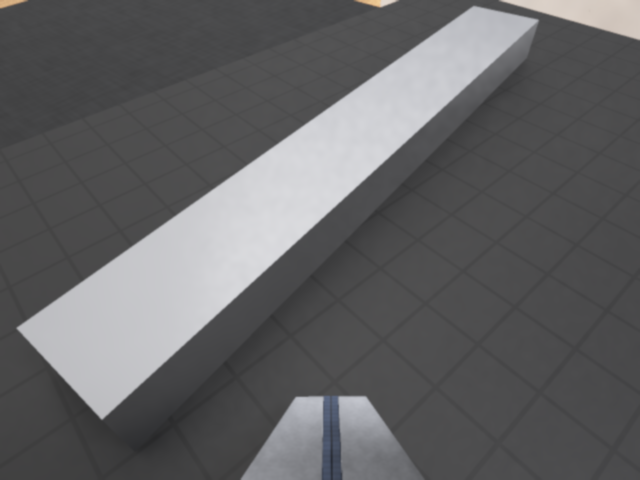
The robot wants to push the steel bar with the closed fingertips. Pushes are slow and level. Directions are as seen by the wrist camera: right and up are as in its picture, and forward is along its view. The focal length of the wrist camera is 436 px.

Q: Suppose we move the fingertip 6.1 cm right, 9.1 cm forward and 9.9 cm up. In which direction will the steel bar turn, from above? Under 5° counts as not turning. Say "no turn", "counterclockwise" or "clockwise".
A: no turn

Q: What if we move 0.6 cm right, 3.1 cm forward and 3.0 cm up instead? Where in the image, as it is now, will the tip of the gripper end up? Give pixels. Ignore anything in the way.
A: (347, 272)
